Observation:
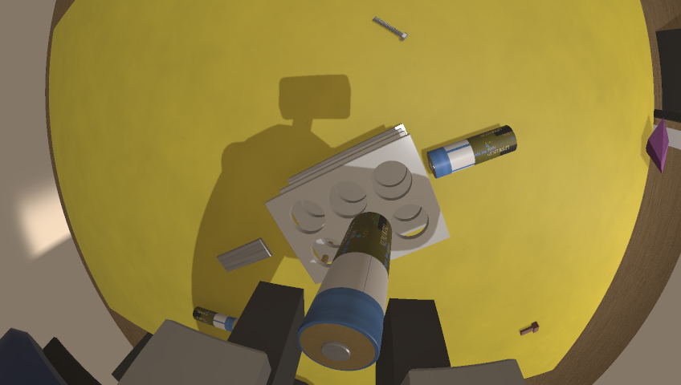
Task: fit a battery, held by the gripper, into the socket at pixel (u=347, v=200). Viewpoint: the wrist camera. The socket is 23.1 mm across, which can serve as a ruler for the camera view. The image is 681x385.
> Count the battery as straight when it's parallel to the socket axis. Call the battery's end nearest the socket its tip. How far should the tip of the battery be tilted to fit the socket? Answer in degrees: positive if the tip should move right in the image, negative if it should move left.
-5°

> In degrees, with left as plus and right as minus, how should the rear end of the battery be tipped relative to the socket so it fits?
-5°

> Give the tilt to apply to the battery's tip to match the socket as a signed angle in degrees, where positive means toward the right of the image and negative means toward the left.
-5°

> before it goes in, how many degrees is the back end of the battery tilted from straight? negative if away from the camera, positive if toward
+2°

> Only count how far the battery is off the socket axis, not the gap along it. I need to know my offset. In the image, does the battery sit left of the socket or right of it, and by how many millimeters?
Right of it, 15.3 mm

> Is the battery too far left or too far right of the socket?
right

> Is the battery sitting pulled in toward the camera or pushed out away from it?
Pushed out away from the camera, 3.7 mm.

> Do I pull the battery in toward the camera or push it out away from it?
Pull it in toward the camera, 3.7 mm.

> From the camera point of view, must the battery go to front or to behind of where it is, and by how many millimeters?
To front, 3.7 mm
